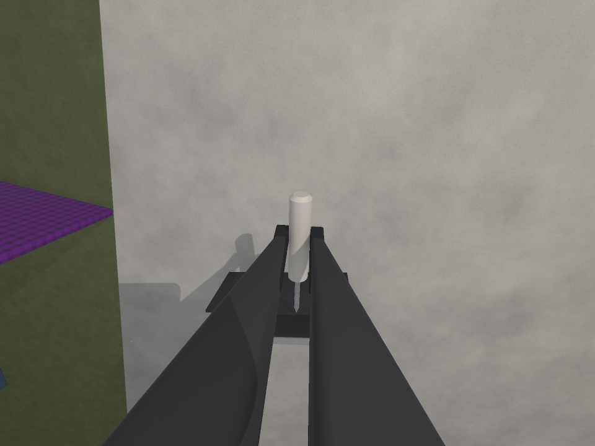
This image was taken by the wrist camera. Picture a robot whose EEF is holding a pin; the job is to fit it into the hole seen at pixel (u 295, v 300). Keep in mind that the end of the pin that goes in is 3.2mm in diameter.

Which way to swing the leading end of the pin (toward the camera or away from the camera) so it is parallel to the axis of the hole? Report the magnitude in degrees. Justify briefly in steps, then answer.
Leading end at x=296, y=312
50 mm back along its center line: x=298, y=251
If it were straight, that would be at x=292, y=245
The difference has a component of 5.5 px toward the camera
At about 0.8 px/mm, that's 5.5 / 0.8 = 6.9 mm
Its tail end leans asin(6.9 / 50) = 8° that way, so its leading end points away from the camera
Final answer: Toward, 8°

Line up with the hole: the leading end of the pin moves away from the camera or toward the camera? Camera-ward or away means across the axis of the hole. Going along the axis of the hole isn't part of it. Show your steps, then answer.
Leading end at x=296, y=312, hole at x=295, y=300
Gap along the axis ≈ 3.6 mm
Pushed straight in, it lands at x=296, y=316
Its miss has a component of 16.1 px toward the camera
Scale that way ≈ 0.98 px/mm
Offset = 16.1 / 0.98 = 16.4 mm
Final answer: Away
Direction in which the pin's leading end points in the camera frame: [-0.03, 0.87, 0.49]
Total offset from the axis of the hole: 16.4 mm
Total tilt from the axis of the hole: 9°
